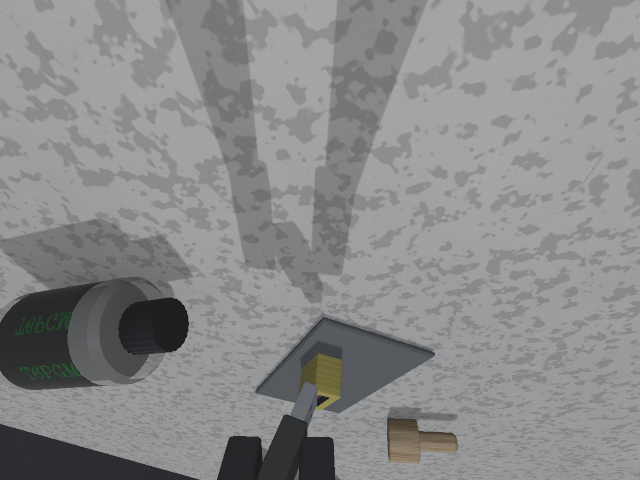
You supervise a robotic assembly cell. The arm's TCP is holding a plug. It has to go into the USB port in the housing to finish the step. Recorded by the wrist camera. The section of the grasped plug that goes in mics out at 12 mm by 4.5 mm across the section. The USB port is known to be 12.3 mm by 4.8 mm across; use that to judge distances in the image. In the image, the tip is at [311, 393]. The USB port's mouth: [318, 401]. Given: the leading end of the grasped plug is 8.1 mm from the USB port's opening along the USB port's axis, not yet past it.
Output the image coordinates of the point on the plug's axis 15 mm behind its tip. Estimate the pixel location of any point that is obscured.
[292, 438]

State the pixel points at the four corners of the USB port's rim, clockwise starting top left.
[306, 404], [319, 394], [330, 397], [317, 406]

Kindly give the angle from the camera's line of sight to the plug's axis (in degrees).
63

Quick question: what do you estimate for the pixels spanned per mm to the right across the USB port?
2.5

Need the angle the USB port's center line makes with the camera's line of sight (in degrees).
71

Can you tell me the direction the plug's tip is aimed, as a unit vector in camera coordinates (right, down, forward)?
[0.35, -0.56, 0.75]

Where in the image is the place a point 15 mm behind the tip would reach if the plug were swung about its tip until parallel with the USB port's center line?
[306, 444]

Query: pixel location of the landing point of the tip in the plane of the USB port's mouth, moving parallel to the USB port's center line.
[313, 369]

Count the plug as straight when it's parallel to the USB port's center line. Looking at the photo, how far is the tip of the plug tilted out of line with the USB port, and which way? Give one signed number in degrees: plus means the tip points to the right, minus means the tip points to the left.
17°

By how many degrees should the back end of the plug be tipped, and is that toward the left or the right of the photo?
17°, toward the right.

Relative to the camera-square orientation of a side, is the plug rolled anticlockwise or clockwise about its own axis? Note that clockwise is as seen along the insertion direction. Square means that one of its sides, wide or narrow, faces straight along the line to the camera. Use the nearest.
anticlockwise

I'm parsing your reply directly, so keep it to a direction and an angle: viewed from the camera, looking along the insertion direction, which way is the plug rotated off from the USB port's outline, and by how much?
counterclockwise 25°

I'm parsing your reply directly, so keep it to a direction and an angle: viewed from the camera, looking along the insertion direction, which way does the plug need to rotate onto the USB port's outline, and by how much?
clockwise 25°

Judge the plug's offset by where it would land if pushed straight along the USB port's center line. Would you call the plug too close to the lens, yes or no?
Yes

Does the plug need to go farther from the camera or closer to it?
Farther from the camera, by 29.4 mm.

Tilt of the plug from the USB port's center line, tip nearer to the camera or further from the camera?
further

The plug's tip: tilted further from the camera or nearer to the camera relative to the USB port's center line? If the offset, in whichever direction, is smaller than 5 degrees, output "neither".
further

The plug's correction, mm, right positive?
2.8 mm

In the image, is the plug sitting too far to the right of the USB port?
No
